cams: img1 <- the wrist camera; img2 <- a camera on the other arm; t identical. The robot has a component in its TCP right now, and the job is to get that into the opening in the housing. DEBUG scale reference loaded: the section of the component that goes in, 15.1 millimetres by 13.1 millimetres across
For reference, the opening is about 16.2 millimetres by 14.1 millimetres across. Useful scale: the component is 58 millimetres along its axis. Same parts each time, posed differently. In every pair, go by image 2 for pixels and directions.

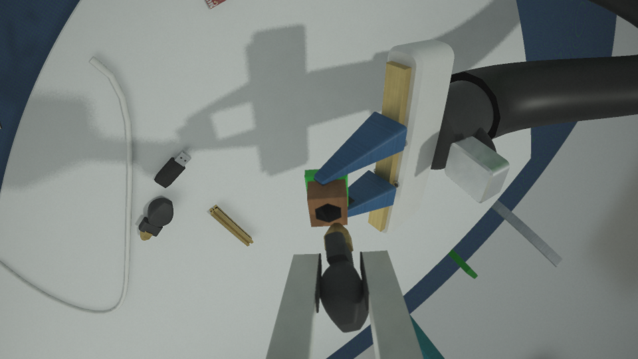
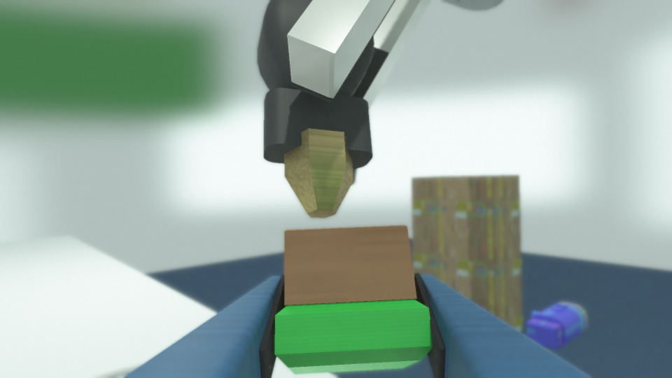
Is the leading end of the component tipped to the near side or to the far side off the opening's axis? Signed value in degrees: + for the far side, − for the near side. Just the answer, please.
+3

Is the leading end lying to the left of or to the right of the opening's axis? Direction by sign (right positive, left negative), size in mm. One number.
-4.3

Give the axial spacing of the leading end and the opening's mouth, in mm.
5.4

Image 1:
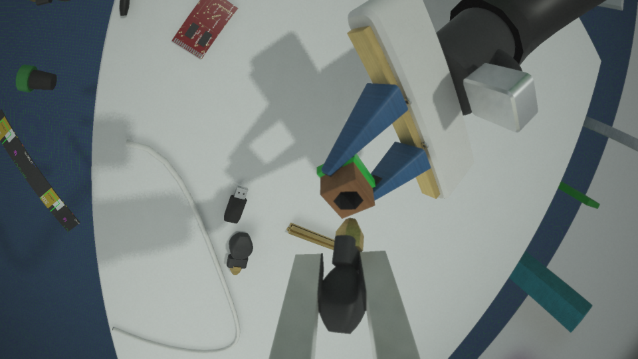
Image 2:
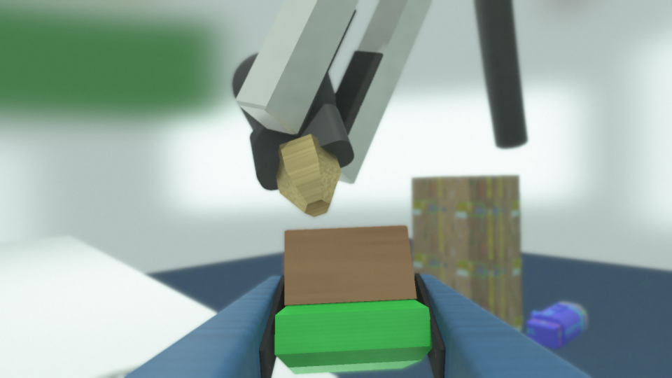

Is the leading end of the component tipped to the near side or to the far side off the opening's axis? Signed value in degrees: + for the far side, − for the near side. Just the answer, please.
-15

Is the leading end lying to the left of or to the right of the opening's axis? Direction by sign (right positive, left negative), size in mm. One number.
-5.2

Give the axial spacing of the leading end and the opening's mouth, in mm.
8.9

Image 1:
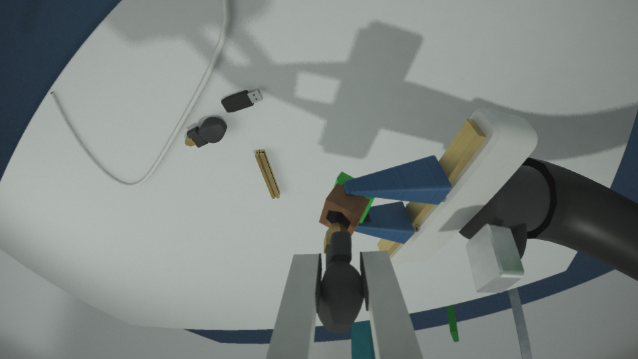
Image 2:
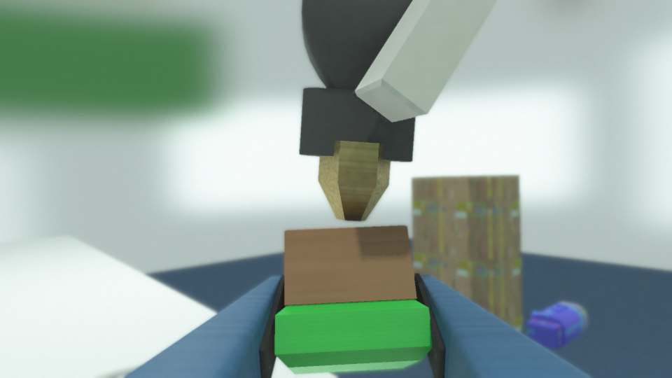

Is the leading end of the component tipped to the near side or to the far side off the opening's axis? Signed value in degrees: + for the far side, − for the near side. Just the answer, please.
+27

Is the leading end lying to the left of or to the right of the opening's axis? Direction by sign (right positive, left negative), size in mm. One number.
+1.9

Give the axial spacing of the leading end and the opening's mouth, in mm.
4.8
